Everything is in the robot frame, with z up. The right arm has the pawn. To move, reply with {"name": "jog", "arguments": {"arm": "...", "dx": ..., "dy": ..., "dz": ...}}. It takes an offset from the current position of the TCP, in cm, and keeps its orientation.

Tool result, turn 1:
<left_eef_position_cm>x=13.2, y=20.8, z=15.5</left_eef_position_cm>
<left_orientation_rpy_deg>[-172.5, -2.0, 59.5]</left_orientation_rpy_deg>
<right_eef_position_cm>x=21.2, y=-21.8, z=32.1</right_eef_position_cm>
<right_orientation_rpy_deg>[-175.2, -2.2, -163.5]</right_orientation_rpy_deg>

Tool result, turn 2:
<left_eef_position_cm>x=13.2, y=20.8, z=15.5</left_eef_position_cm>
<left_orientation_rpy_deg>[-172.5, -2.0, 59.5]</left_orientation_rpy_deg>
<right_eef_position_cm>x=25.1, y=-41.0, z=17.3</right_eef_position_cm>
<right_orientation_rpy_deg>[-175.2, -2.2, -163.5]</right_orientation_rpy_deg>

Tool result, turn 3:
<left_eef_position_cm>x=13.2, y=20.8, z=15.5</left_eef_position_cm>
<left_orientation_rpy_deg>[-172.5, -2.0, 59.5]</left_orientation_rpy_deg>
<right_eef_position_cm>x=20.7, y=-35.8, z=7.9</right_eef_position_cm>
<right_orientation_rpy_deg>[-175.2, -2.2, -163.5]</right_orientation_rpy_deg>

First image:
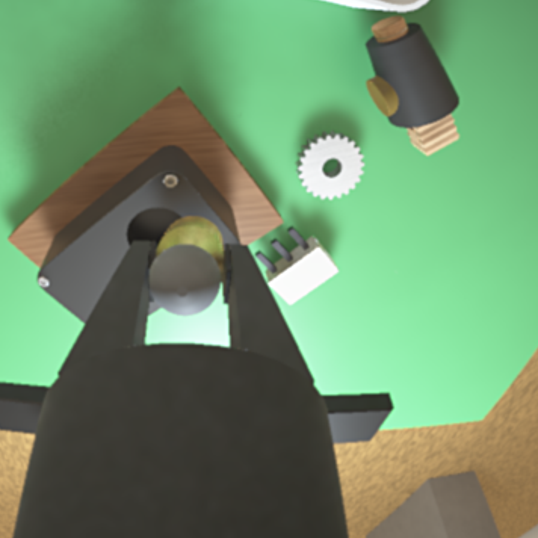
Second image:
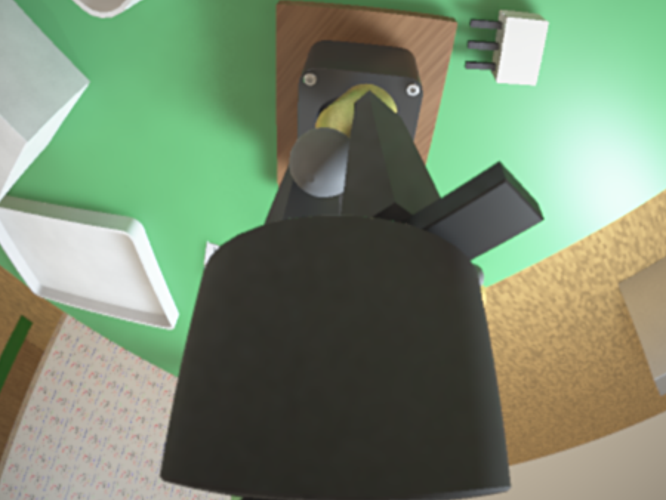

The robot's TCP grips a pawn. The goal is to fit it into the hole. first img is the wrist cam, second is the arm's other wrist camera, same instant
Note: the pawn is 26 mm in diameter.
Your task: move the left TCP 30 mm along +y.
{"name": "jog", "arguments": {"arm": "left", "dx": 0.0, "dy": 3.0, "dz": 0.0}}

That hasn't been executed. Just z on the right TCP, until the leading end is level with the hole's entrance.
{"name": "jog", "arguments": {"arm": "right", "dx": 0.0, "dy": 0.0, "dz": -0.9}}
